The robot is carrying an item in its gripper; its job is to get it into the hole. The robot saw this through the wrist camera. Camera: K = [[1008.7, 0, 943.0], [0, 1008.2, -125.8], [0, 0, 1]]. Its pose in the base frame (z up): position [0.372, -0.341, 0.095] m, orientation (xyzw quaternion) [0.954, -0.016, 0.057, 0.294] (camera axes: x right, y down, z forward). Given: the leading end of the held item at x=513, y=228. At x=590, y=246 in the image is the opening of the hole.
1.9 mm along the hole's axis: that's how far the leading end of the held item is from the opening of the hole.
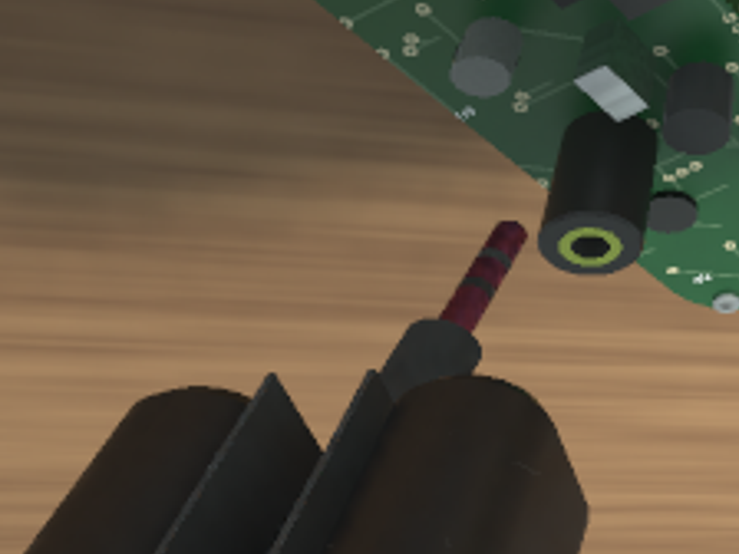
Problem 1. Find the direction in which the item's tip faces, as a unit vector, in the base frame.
[0.20, -0.11, -0.97]
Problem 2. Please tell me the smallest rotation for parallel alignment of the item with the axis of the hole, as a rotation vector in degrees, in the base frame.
[7, 12, 0]
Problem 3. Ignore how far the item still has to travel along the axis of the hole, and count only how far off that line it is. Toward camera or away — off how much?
4.3 mm toward the camera.
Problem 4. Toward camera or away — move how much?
4.3 mm away from the camera.
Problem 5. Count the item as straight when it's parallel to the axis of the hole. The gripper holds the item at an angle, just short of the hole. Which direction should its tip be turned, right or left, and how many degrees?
Left, 13 degrees
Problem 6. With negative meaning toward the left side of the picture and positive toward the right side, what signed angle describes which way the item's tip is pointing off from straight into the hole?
+13°
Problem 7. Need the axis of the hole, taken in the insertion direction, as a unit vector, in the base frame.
[0.00, 0.00, -1.00]
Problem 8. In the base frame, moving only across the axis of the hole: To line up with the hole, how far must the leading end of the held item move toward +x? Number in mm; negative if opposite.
6.3
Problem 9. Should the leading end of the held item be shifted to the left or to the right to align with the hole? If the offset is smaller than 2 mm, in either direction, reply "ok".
right
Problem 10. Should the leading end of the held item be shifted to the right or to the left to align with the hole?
right
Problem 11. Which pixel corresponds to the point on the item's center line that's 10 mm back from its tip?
x=465, y=308
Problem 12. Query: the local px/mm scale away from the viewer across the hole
5.7
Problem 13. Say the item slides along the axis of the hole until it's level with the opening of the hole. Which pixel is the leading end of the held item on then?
x=517, y=213
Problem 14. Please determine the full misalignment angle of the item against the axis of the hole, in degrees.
13 deg
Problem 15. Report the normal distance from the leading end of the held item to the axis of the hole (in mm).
9.2 mm
